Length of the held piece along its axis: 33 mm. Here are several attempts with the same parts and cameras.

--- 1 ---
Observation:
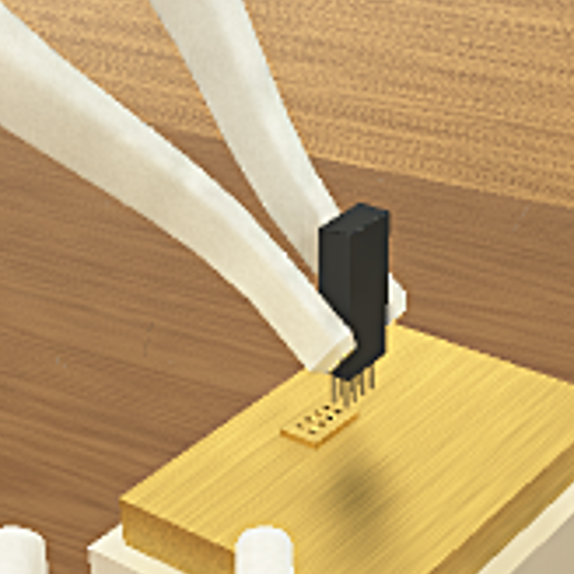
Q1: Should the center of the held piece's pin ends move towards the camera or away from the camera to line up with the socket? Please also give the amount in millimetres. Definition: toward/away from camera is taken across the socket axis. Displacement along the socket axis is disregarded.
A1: towards, 0.6 mm
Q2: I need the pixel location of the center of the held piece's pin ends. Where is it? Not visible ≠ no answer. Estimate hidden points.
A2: (352, 395)
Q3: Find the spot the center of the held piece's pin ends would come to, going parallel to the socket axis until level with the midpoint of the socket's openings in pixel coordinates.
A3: (352, 416)

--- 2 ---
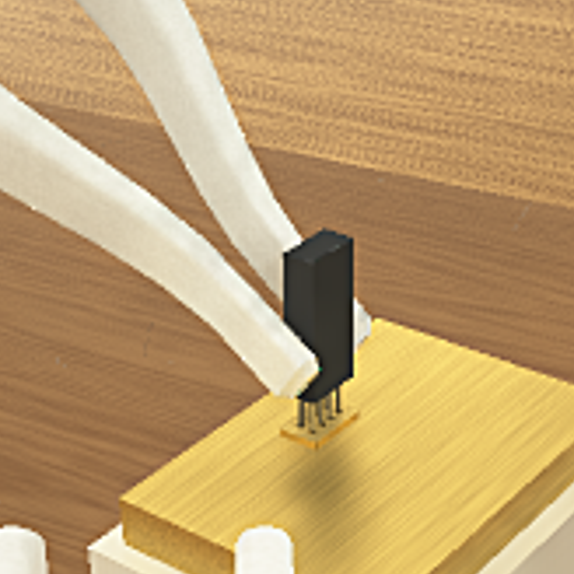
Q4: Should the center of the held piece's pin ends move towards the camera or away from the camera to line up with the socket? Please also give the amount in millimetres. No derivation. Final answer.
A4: 0.0 mm
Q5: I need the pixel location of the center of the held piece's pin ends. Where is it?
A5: (319, 417)
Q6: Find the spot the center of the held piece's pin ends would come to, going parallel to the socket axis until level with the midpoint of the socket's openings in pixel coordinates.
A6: (319, 418)

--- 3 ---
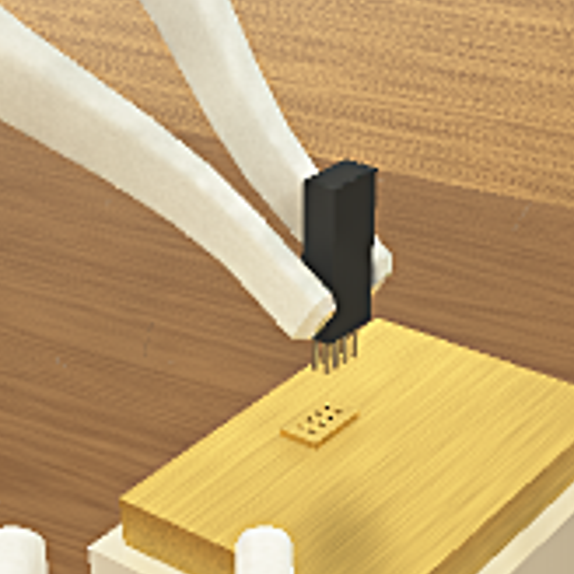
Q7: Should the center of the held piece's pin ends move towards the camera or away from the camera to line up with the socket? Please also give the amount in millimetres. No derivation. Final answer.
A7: away, 3.3 mm
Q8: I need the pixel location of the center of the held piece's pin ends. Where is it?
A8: (334, 363)
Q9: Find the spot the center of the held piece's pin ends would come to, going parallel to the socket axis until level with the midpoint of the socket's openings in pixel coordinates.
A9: (334, 428)

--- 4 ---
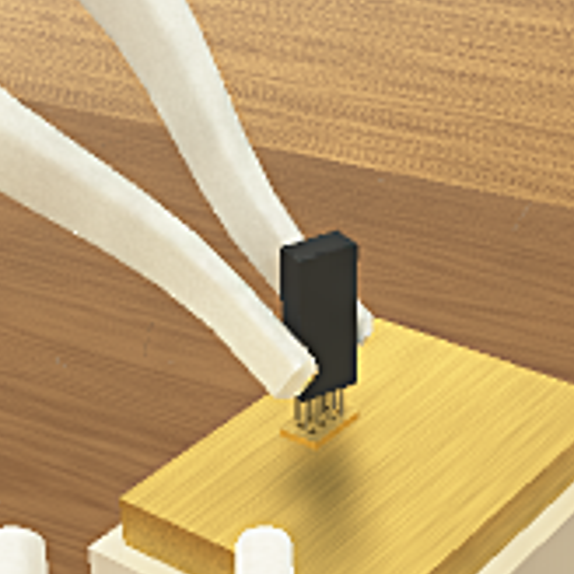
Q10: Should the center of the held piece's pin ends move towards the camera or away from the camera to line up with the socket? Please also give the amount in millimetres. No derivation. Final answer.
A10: 0.0 mm
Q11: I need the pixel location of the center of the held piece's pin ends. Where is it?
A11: (320, 417)
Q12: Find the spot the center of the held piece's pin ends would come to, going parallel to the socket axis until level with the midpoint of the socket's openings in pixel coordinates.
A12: (320, 418)

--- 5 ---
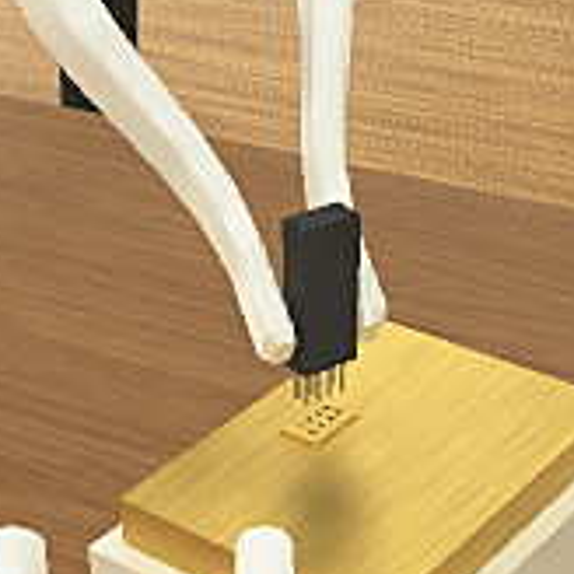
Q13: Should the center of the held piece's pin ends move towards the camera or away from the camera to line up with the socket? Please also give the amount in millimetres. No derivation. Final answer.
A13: away, 0.1 mm
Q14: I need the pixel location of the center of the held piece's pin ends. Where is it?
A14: (319, 394)
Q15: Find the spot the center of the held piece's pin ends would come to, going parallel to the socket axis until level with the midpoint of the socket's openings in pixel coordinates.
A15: (319, 418)
